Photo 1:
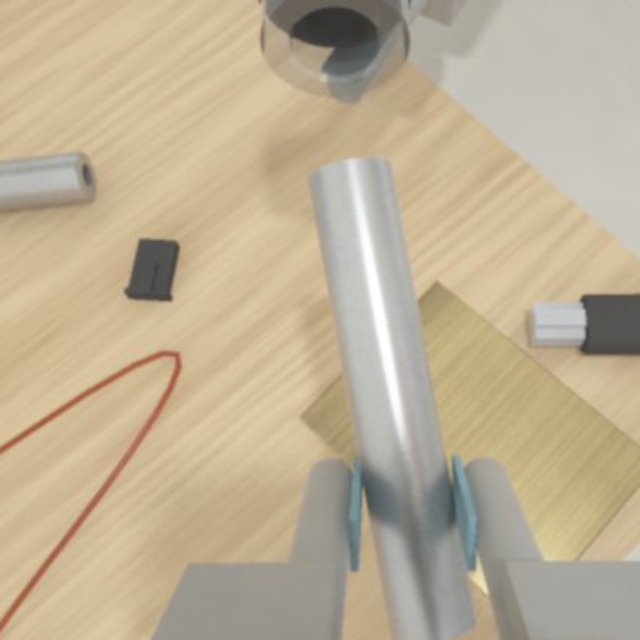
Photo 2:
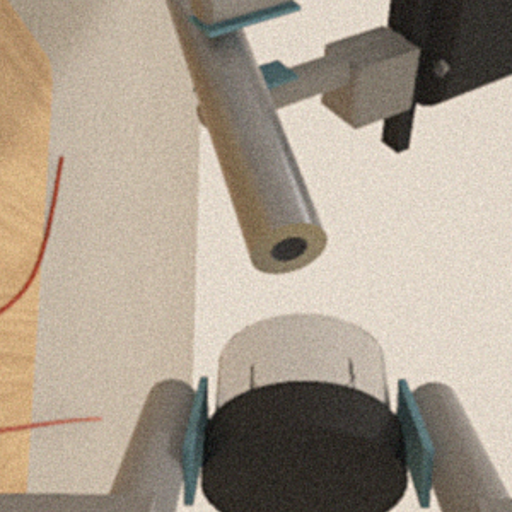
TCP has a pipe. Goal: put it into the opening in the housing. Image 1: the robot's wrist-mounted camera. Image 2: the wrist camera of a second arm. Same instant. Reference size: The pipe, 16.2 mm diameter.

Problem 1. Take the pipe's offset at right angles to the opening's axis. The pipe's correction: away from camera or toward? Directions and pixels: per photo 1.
Toward the camera.
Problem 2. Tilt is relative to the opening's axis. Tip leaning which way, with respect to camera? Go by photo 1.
Toward the camera.
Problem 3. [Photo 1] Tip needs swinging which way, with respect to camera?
Away from the camera.
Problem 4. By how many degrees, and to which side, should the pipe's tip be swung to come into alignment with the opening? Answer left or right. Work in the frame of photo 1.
9 degrees, right
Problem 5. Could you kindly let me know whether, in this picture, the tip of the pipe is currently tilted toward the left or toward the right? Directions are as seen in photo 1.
The tip is tilted toward the left.
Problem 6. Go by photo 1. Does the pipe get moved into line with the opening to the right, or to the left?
left
